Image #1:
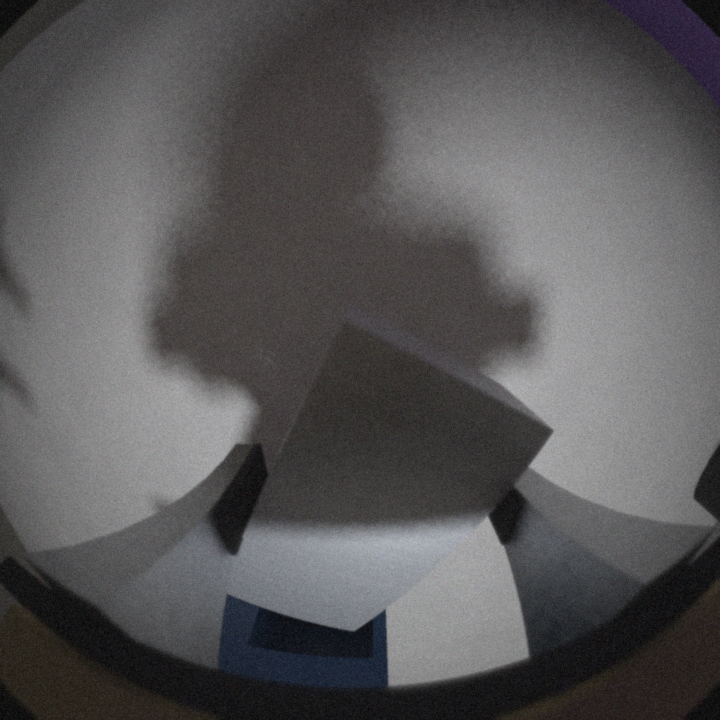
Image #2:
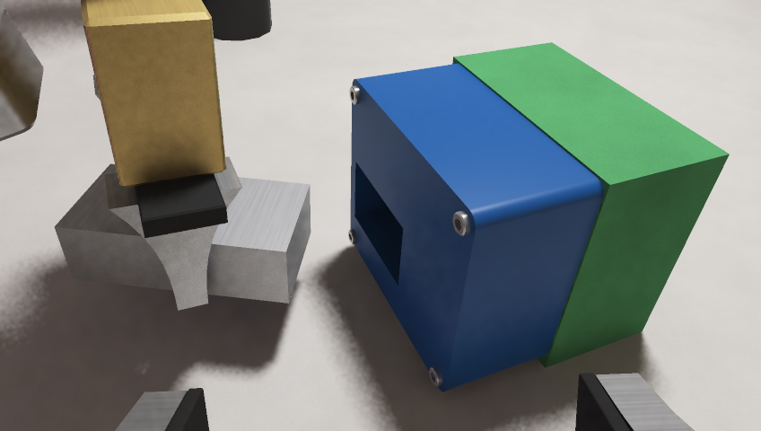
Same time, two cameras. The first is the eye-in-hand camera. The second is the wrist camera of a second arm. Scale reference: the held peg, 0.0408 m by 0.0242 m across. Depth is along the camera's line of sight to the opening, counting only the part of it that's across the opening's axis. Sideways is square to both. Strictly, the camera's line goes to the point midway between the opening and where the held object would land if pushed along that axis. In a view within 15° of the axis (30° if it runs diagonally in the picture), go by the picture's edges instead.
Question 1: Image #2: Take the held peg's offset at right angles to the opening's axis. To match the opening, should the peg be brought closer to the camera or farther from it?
Farther
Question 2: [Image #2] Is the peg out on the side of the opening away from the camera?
No
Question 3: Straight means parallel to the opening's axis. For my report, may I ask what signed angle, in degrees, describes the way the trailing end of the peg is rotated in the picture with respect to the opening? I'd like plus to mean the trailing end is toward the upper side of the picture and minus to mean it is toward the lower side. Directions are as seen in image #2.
+20°
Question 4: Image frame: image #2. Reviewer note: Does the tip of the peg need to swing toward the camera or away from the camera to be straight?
The tip needs to swing 22° away from the camera.
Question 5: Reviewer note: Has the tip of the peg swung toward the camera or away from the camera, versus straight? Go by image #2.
The tip has swung 22° toward the camera.
